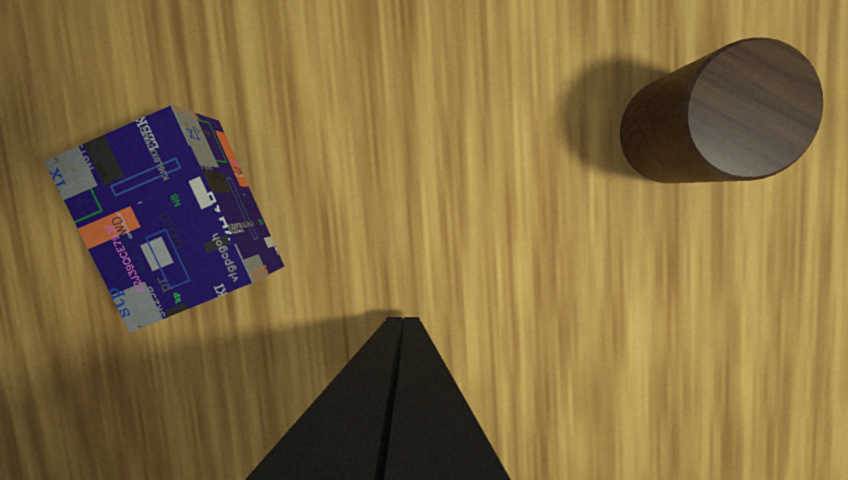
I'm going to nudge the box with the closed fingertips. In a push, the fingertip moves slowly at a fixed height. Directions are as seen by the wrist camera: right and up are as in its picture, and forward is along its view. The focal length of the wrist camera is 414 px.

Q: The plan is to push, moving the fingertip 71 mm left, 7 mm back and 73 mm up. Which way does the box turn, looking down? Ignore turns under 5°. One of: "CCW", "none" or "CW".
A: CCW

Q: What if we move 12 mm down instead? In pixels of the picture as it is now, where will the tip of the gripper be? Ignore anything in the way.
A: (403, 359)

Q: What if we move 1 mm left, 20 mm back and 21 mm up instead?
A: (396, 277)

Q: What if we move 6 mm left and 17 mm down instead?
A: (386, 372)

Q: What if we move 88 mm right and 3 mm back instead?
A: (639, 329)
